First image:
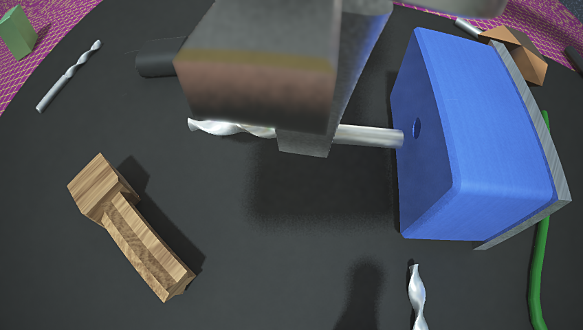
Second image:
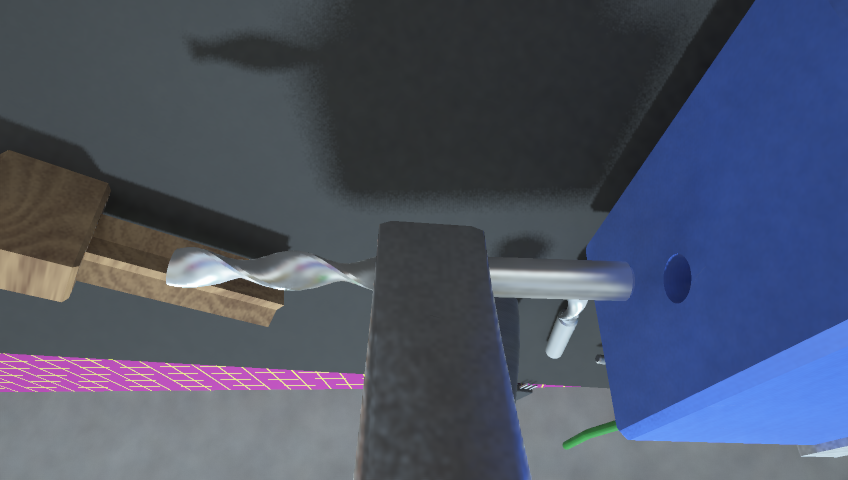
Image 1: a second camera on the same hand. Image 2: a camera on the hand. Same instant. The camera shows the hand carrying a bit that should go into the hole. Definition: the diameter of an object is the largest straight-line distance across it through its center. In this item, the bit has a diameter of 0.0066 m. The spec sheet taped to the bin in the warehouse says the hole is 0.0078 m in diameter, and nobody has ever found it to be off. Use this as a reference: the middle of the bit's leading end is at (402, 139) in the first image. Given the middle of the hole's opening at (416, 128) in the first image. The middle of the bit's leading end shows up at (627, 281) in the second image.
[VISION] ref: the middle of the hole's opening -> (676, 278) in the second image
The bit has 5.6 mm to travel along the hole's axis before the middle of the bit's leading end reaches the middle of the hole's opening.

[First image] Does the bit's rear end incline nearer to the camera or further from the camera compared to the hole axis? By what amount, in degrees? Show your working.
Leading end at (402, 139)
50 mm back along its center line: (256, 127)
If it were straight, that would be at (256, 123)
The difference has a component of 0.6 px nearer to the camera
At about 0.6 px/mm, that's 0.6 / 0.6 = 1.0 mm
Its rear end leans asin(1.0 / 50) = 1° that way, so its leading end points further from the camera
So: 1 degree nearer
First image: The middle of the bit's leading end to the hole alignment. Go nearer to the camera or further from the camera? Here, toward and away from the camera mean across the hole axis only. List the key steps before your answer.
The first image: leading end at (402, 139), hole at (416, 128)
The second image: leading end at (627, 281), hole at (676, 278)
Let g be the gap along the axis, d the offset away from the first image's camera, and s the offset downward in the first image
s ≈ 4.6 mm
In the first image it looks 4.6 mm out along the axis: 0.94 g + 0.35 d - 0.01 s = 4.6
In the second image it looks 0.9 mm across the axis (down is positive): -0.98 d - 0.18 s = 0.9
Solving: g = 5.6 mm, d = -1.8 mm
So: further
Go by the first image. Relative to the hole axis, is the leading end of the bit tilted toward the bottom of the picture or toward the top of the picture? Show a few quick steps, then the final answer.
Leading end at (402, 139)
50 mm back along its center line: (256, 127)
If it were straight, that would be at (256, 123)
The difference has a component of 4.0 px toward the bottom of the picture
At about 2.95 px/mm, that's 4.0 / 2.95 = 1.4 mm
Its rear end leans asin(1.4 / 50) = 2° that way, so its leading end points toward the top of the picture
So: up
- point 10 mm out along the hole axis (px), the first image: (390, 124)
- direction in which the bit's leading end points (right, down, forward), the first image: [1.00, 0.08, -0.06]
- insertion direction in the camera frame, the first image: [0.99, 0.11, -0.08]
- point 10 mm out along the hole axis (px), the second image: (614, 275)
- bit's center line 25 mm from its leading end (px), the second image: (477, 276)
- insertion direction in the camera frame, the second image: [1.00, 0.05, 0.06]
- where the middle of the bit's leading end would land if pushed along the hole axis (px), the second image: (660, 282)
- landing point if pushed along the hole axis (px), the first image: (416, 141)
